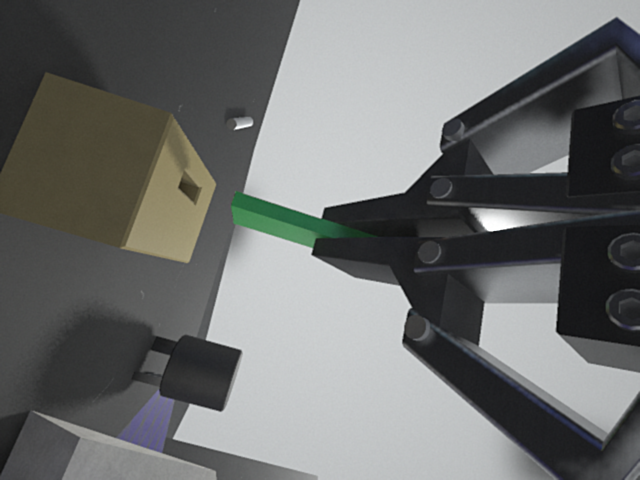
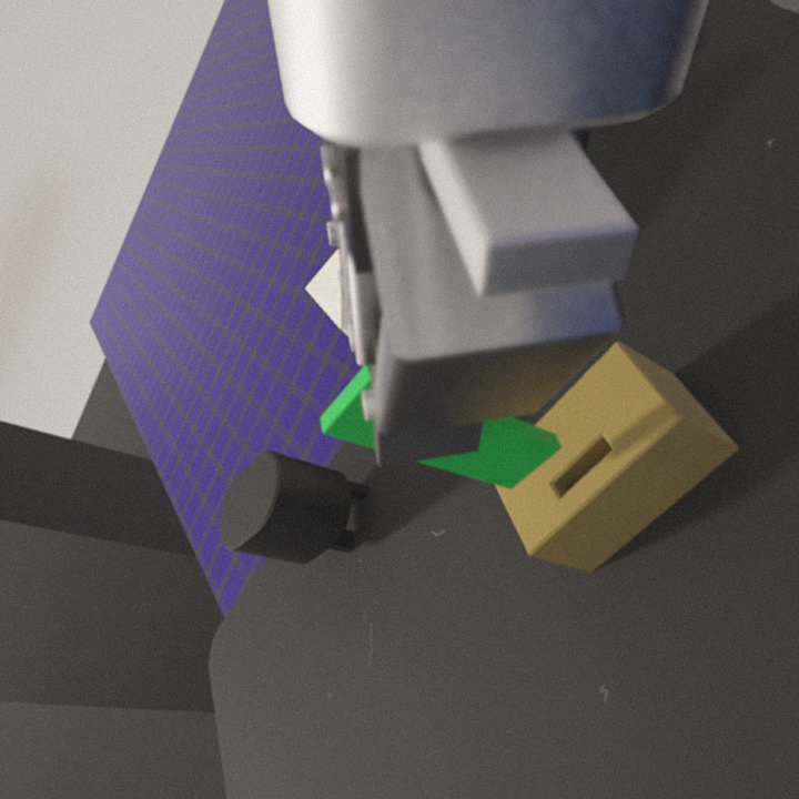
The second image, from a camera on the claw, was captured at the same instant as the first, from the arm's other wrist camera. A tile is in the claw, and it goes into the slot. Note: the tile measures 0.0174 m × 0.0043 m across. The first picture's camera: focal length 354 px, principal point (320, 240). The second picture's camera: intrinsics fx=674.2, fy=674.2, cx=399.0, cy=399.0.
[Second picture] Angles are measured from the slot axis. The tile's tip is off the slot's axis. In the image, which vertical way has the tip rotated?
Up
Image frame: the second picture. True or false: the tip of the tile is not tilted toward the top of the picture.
False
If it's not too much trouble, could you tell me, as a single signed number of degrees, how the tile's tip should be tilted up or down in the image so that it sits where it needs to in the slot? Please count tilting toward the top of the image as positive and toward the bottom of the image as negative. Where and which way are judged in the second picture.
-2°
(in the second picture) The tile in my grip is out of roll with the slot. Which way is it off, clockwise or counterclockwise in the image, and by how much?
Clockwise, by 7°.
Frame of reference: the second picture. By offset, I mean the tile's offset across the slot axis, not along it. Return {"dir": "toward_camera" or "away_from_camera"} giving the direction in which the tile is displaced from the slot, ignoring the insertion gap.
{"dir": "away_from_camera"}
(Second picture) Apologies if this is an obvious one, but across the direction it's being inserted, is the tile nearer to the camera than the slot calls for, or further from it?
further
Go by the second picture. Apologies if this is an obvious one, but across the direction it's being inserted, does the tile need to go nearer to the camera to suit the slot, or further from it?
nearer
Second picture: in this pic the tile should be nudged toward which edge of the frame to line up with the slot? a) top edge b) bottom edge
a
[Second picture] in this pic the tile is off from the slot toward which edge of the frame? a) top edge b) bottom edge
b
